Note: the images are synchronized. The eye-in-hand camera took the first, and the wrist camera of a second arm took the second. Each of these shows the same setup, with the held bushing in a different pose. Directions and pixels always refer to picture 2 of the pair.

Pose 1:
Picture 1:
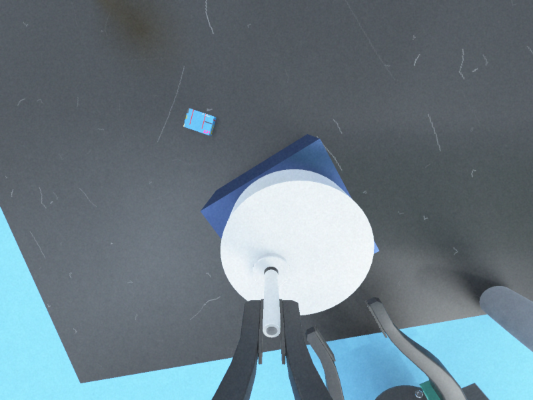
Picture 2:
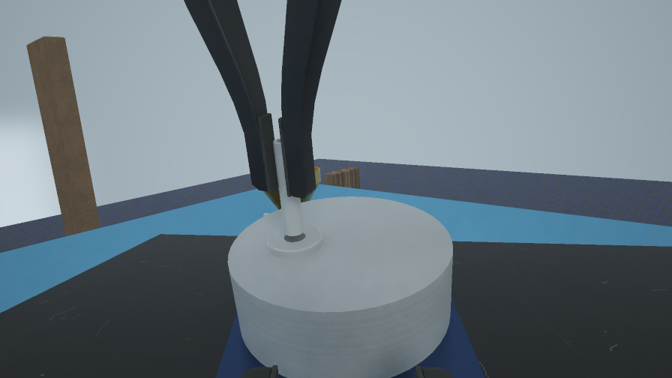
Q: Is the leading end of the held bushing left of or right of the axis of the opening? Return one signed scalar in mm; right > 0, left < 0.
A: 0.0
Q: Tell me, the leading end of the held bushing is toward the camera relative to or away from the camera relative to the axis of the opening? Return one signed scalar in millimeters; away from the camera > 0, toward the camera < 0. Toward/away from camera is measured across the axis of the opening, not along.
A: 0.0
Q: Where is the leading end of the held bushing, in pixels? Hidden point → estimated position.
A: (294, 231)
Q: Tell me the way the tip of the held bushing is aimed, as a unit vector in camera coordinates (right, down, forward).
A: [0.07, 0.92, 0.38]

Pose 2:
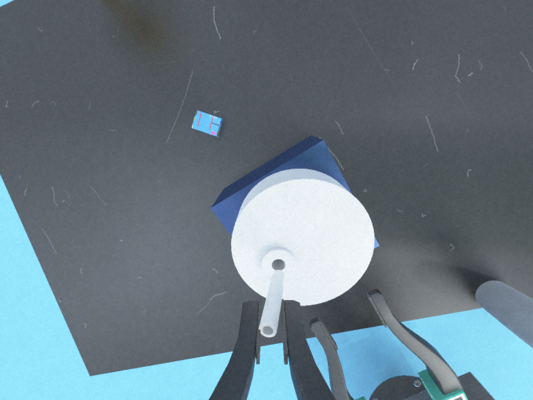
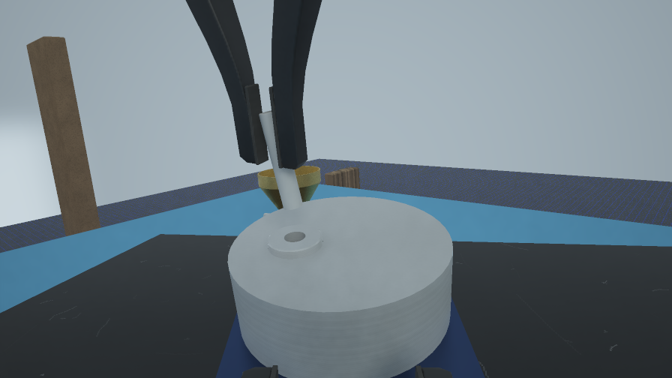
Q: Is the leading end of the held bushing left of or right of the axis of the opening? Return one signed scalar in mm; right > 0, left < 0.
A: 0.7
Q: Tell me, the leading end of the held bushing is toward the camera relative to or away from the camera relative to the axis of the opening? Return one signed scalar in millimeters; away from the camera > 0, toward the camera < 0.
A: 1.2
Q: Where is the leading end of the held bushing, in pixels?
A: (293, 206)
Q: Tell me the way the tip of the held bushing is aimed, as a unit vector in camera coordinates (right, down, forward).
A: [0.21, 0.93, 0.30]

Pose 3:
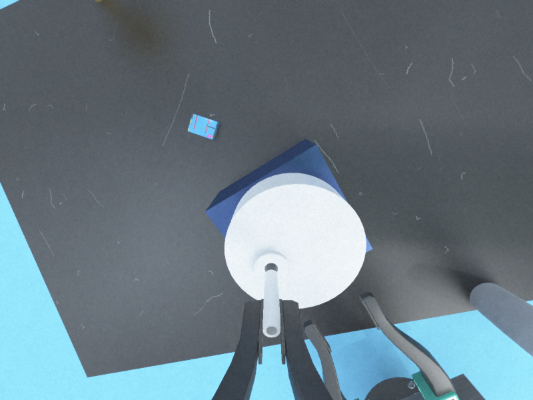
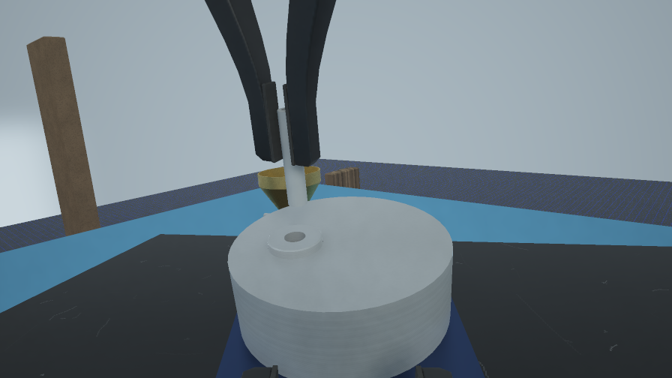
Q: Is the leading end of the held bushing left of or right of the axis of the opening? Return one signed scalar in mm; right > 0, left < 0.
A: 2.2
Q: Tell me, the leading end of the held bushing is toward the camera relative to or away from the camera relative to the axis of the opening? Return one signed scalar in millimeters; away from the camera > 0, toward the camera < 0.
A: 2.9
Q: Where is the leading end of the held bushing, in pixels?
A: (298, 202)
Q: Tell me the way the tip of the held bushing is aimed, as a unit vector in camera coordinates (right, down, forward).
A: [0.07, 0.92, 0.38]

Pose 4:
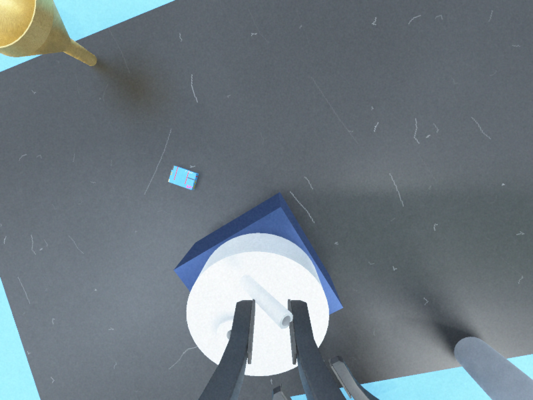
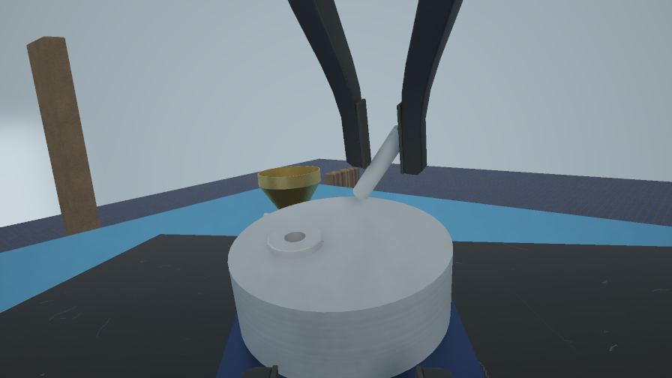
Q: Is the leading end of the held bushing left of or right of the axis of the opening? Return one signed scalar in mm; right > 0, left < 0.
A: 23.6
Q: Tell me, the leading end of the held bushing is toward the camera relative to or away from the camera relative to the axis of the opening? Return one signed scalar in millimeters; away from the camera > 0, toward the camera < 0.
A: 22.7
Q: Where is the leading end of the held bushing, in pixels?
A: (360, 193)
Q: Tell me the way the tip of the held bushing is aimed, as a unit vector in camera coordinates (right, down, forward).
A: [-0.42, 0.69, 0.59]

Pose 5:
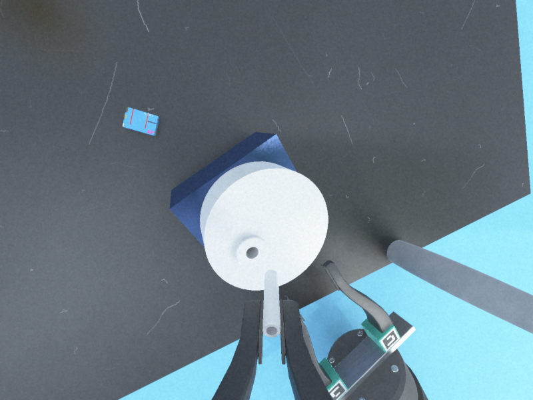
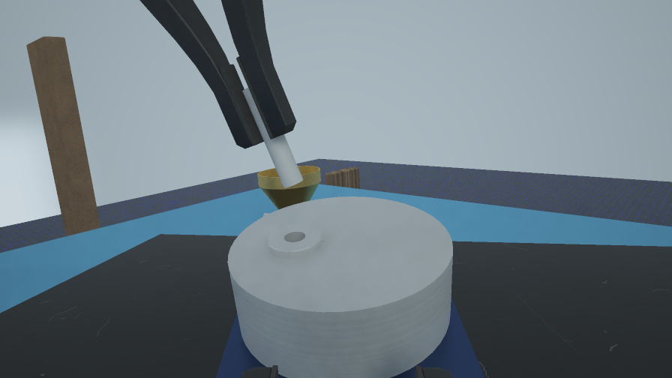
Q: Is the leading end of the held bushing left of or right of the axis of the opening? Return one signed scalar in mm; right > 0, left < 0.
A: 1.5
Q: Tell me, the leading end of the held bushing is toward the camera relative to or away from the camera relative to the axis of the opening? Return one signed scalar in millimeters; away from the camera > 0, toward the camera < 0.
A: -3.3
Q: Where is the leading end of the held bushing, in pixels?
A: (293, 183)
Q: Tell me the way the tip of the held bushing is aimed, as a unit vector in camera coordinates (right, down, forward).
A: [0.37, 0.91, 0.19]

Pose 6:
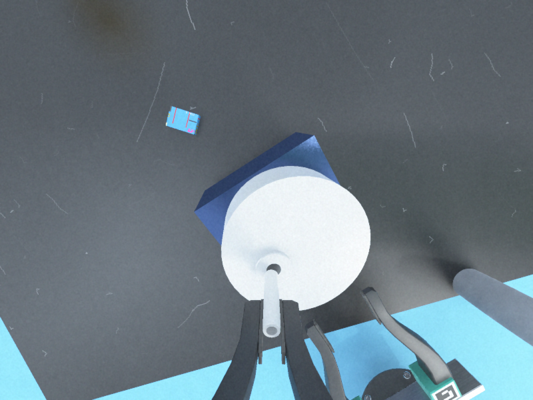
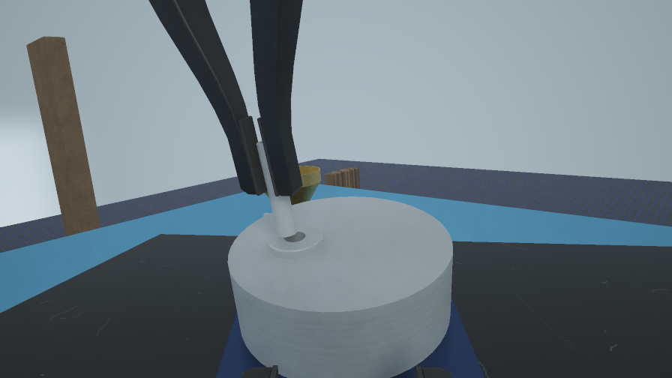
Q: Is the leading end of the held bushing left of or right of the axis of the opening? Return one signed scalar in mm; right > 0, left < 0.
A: -2.1
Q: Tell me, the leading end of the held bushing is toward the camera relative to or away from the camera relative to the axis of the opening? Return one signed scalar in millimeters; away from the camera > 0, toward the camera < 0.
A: -0.3
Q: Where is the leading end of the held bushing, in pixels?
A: (287, 232)
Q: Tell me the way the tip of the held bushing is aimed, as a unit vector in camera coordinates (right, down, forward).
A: [0.17, 0.93, 0.32]
